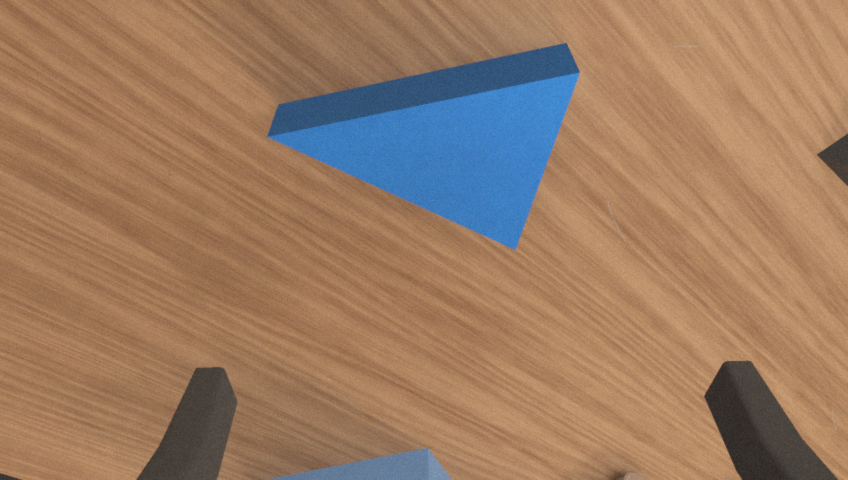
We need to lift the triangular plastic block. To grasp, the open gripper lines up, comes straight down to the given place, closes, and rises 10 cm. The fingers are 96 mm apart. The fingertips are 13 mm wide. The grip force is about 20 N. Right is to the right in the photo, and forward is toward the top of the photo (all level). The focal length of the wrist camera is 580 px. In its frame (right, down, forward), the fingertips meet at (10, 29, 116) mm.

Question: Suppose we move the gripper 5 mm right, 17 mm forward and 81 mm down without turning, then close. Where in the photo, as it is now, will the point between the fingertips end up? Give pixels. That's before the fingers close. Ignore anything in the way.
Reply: (471, 104)

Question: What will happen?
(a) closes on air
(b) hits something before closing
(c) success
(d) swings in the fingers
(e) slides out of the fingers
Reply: b
